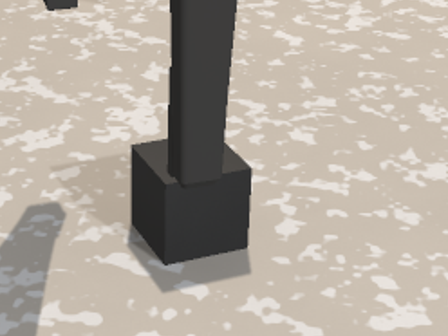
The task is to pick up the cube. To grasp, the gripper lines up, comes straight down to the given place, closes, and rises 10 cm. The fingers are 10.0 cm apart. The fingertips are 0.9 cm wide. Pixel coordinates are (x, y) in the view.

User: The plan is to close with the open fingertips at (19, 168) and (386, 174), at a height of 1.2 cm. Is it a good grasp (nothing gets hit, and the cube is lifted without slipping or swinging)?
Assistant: No
